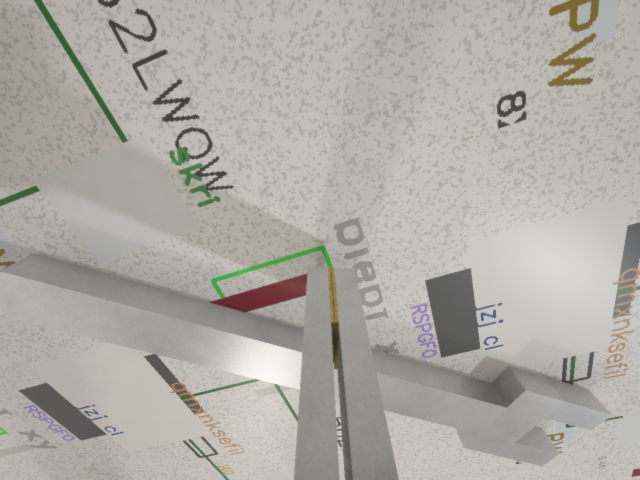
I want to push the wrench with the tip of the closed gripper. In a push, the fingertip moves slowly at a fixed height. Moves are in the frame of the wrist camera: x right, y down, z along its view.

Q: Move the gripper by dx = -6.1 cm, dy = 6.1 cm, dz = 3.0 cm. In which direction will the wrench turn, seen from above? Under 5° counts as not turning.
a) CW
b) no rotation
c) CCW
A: c
